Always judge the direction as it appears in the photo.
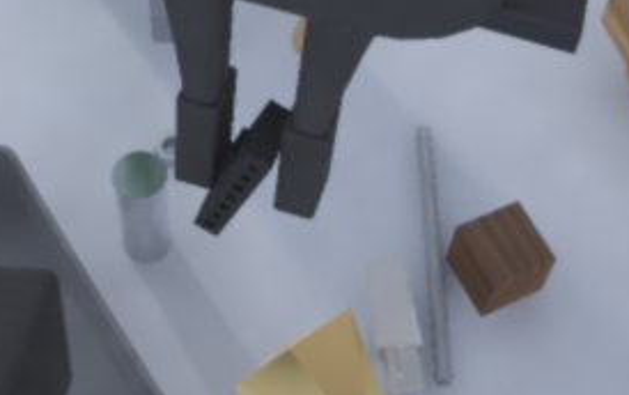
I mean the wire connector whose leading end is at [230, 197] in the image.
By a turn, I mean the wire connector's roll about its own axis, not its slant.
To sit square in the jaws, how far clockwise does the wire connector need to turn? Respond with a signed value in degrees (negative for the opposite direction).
-21
